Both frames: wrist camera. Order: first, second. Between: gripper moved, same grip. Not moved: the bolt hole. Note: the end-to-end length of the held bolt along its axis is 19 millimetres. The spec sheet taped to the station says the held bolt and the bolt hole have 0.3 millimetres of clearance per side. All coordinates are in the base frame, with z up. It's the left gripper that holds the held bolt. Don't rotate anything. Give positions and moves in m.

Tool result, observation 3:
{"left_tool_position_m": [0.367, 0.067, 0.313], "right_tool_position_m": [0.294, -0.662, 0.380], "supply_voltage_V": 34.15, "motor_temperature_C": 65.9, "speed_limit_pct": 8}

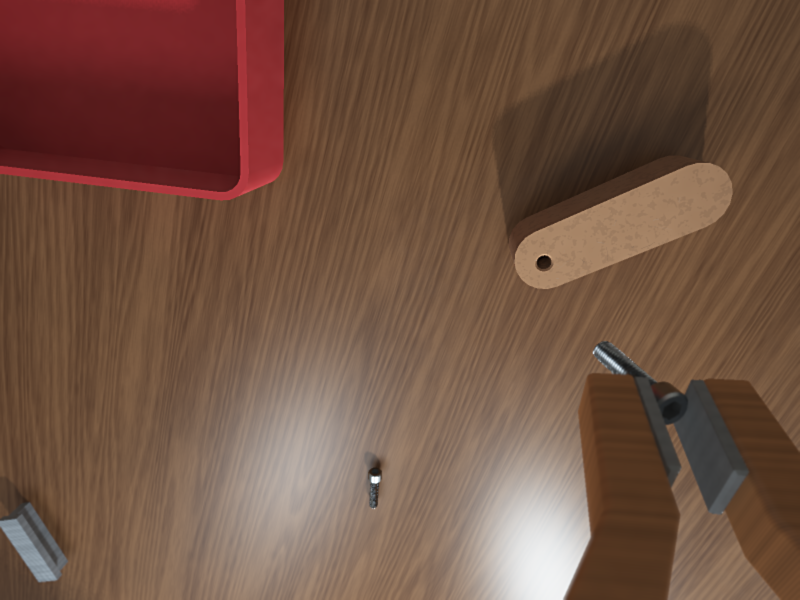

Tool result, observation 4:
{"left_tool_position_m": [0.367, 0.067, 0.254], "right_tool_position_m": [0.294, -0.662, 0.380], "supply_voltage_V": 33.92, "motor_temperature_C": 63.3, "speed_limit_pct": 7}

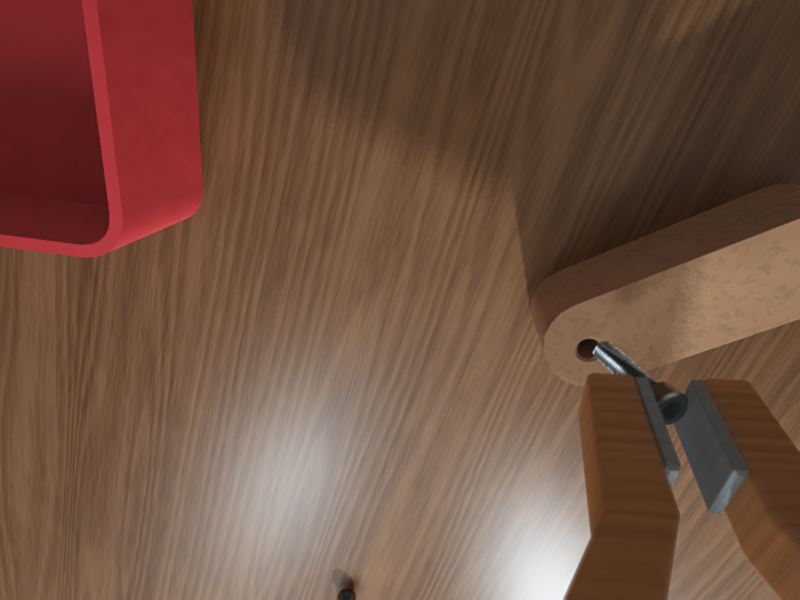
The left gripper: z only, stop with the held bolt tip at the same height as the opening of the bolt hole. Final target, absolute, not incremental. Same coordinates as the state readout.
[0.367, 0.067, 0.246]
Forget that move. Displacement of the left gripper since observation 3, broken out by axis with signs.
[0.000, 0.000, -0.059]
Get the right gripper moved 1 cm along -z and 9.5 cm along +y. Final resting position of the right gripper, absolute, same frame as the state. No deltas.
[0.294, -0.567, 0.370]
